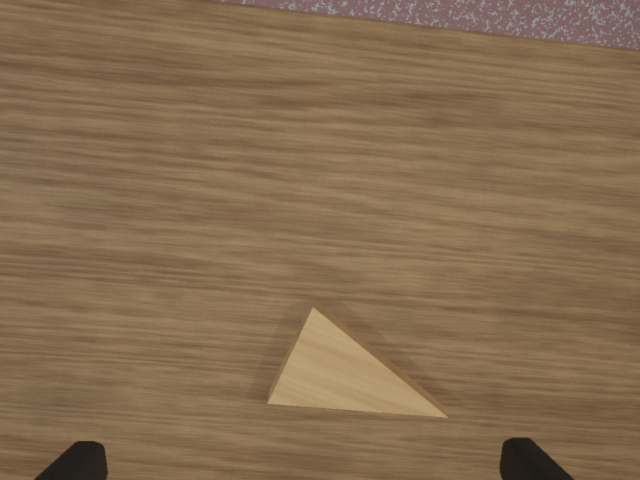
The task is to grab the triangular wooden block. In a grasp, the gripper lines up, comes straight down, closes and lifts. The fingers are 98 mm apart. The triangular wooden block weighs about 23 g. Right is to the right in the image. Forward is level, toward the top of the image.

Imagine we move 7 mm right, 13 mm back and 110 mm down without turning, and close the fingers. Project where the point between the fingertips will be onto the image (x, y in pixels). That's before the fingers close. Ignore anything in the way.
(320, 316)

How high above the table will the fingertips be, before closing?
8 mm

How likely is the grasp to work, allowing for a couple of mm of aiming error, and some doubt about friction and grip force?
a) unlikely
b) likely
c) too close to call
c

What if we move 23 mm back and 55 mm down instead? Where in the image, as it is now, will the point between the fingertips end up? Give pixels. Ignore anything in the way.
(307, 399)

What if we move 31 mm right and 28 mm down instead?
(402, 387)
